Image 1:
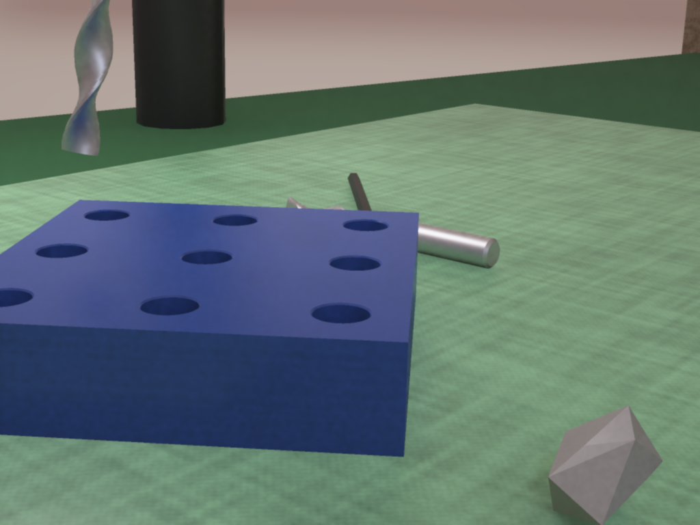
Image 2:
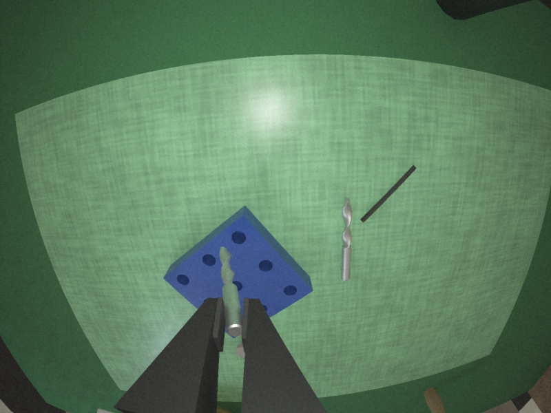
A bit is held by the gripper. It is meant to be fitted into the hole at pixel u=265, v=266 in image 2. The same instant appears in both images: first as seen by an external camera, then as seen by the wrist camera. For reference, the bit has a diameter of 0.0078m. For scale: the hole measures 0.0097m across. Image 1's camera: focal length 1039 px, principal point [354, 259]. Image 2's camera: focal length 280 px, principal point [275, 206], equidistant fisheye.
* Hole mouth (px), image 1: [235, 219]
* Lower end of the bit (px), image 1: [79, 152]
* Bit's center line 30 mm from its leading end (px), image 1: [99, 8]
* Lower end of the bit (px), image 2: [225, 250]
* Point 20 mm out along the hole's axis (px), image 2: [265, 282]
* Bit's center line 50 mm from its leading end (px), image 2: [231, 304]
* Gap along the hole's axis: 15.1 mm
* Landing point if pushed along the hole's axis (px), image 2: [228, 240]
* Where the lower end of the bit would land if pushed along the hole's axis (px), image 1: [83, 221]
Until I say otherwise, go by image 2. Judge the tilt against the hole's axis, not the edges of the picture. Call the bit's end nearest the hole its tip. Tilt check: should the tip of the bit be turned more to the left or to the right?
right
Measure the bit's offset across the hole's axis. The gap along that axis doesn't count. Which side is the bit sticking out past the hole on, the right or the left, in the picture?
left
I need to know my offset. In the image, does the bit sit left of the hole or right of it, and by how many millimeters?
Left of it, 28.0 mm
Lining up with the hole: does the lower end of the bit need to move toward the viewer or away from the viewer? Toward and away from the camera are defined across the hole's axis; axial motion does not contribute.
Away
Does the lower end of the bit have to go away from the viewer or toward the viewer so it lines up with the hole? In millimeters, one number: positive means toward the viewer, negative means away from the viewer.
-16.4
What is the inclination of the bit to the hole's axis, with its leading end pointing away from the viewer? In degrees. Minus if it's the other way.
-1
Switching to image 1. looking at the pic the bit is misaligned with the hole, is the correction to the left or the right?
to the right
